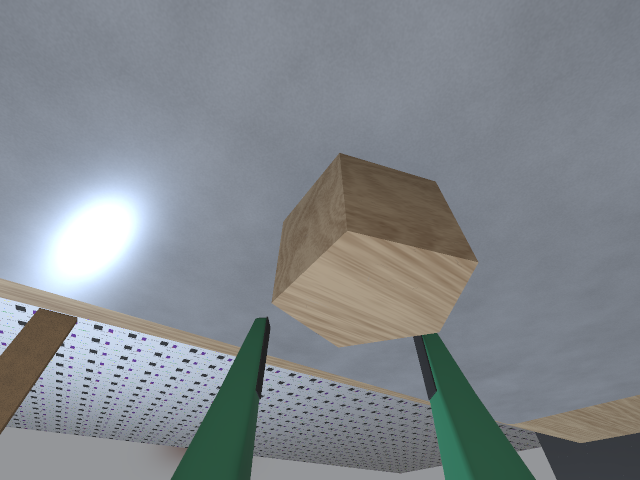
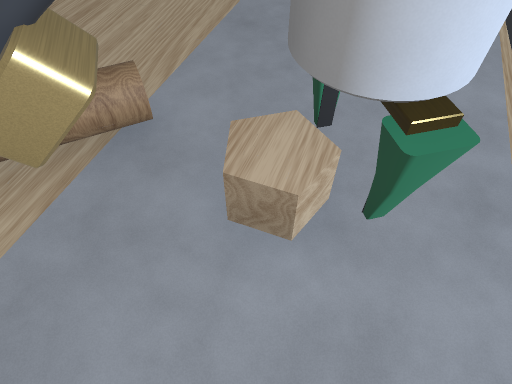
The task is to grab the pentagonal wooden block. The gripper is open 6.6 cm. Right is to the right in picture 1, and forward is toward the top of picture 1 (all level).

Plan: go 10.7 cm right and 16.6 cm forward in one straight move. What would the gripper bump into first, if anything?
The pentagonal wooden block
